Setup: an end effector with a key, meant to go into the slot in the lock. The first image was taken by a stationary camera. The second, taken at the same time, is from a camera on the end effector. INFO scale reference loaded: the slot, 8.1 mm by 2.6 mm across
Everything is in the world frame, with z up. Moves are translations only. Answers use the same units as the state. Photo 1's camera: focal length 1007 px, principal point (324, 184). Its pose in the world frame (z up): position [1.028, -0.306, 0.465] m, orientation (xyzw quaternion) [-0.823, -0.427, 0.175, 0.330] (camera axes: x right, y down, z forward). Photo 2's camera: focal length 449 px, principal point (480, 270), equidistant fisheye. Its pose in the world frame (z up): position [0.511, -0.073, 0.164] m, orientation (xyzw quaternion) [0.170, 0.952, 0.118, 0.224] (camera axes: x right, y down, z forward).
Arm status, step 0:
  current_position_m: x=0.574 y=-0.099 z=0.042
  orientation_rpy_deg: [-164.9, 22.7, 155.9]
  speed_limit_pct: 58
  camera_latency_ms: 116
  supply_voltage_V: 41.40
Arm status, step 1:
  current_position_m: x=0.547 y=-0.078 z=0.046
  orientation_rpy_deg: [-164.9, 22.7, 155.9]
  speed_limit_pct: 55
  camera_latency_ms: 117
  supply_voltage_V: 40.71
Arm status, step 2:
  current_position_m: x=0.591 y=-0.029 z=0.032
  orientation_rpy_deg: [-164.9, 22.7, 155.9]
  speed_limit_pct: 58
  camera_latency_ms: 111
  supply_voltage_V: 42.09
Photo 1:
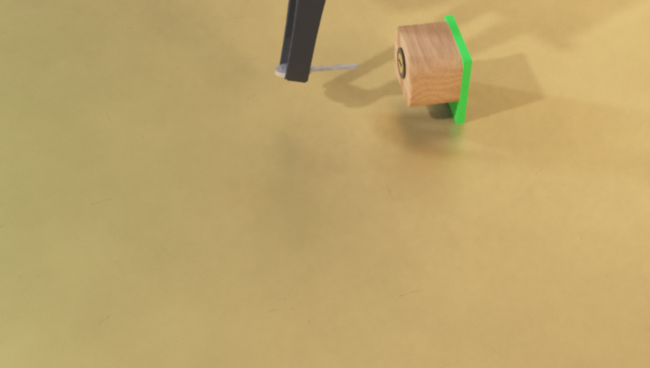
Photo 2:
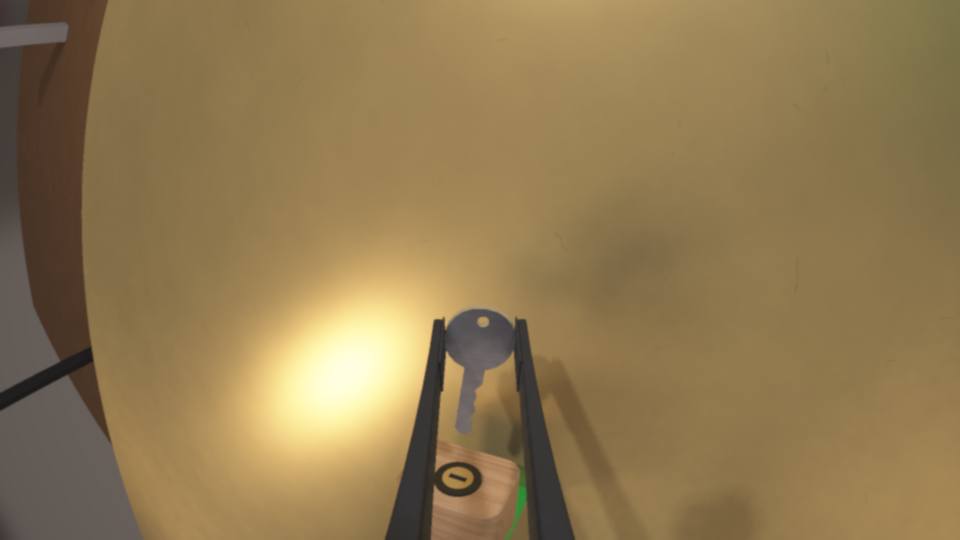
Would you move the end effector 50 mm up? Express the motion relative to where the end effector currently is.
x=0.000 y=0.000 z=0.050
